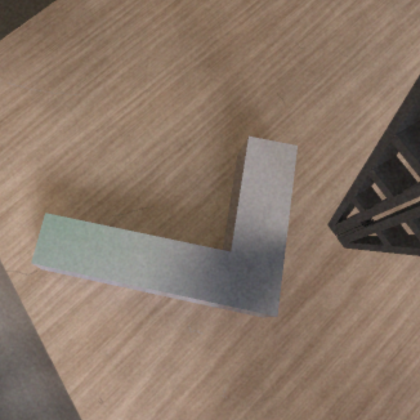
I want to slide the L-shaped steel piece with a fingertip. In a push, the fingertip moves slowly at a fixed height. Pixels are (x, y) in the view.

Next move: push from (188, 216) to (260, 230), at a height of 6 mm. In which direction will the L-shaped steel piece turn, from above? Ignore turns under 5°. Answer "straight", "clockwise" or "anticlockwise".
clockwise
